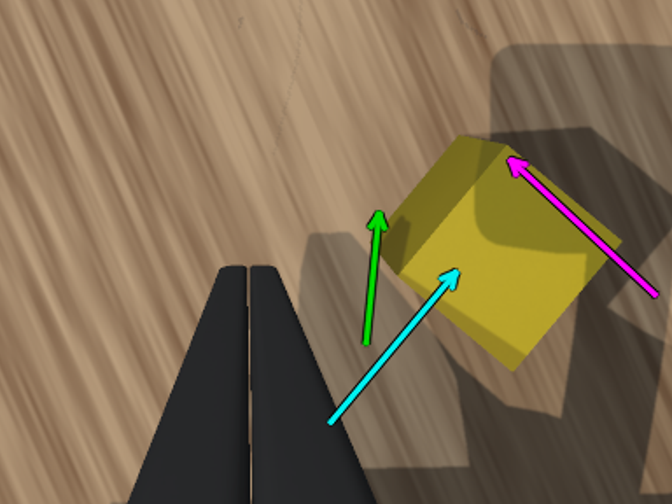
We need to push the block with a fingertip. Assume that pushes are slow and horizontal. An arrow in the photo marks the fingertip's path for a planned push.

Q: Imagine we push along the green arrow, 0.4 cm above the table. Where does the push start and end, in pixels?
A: From [366, 343] to [379, 213]

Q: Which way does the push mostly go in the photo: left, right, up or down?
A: up

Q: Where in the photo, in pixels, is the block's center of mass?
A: [483, 241]

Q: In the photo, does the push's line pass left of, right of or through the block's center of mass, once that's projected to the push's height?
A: Left of it

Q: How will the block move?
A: It slides, and turns clockwise by about 25° (seen from above).
